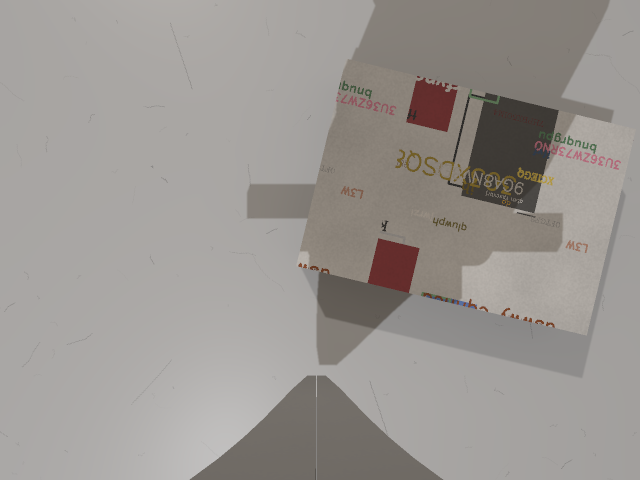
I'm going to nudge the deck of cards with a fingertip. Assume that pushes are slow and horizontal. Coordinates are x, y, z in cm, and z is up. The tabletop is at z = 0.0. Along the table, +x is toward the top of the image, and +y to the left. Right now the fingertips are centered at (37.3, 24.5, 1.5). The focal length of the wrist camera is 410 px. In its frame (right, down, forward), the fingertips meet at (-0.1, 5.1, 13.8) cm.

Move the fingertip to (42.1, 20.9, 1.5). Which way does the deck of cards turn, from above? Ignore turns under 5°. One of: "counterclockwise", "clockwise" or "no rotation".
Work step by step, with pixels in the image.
The push goes from (316, 389) to (420, 249).
In the image, it goes mostly up.
The center of mass is at (456, 200). Projected to the push's height, it's at (461, 198).
The push's line passes through the center of mass.
Pushing up, through the center of mass, slides it with almost no turn.
Answer: no rotation

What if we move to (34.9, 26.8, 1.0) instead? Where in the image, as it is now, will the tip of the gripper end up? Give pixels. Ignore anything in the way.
(250, 454)
